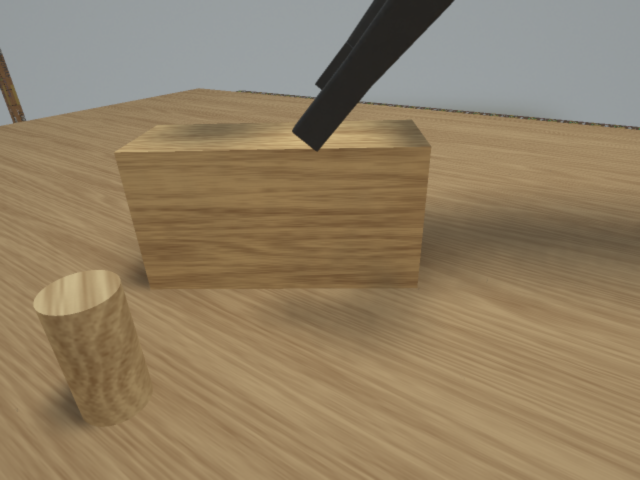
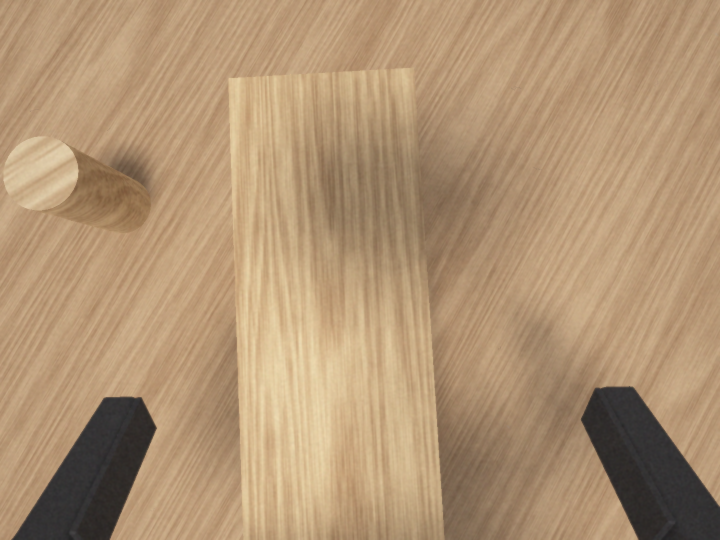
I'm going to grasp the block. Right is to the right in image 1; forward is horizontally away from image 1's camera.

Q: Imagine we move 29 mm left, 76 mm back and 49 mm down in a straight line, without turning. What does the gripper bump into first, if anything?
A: The block
